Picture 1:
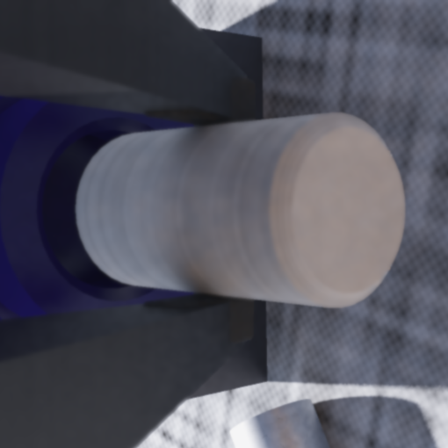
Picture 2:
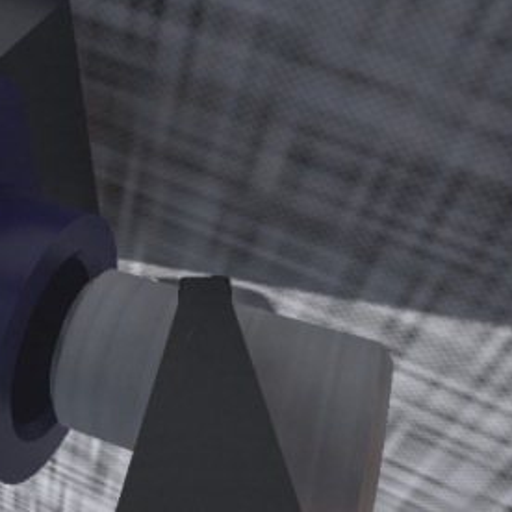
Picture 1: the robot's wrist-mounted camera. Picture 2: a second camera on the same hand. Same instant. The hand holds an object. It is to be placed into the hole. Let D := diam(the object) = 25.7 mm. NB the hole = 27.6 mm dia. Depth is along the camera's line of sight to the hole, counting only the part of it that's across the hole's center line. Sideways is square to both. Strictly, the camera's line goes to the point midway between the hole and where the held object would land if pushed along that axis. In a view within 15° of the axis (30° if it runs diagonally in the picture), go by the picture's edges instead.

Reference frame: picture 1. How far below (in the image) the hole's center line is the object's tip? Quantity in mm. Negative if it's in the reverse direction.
-0.1
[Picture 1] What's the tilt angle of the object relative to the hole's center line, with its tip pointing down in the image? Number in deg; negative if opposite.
0
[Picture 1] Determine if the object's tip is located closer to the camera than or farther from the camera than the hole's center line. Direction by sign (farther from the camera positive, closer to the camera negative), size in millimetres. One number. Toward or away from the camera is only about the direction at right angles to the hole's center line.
1.0
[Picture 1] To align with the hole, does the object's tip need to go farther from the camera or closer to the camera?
Closer
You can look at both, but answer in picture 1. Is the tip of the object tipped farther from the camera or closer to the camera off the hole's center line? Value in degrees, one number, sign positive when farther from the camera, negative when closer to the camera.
0
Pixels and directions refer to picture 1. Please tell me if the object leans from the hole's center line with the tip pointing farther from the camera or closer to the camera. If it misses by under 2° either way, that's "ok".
ok
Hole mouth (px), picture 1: (122, 209)
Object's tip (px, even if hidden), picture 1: (137, 209)
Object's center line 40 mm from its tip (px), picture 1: (302, 210)
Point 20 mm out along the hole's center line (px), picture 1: (193, 210)
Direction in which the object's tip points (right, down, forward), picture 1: [-0.72, -0.02, 0.70]
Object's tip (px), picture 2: (82, 341)
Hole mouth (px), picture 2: (63, 341)
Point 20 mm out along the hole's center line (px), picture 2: (172, 375)
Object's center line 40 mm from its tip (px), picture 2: (317, 416)
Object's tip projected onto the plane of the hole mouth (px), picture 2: (65, 336)
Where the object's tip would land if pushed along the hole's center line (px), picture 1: (126, 209)
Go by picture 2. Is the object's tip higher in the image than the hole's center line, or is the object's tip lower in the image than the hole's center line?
Higher
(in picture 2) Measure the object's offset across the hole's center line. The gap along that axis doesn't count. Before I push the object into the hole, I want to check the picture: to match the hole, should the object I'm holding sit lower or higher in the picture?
lower
